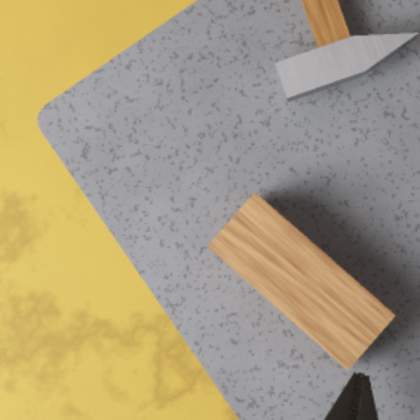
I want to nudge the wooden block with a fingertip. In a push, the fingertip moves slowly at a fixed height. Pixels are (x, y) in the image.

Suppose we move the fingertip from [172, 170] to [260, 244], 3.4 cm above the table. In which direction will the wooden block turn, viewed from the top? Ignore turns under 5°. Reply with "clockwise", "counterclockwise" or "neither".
neither
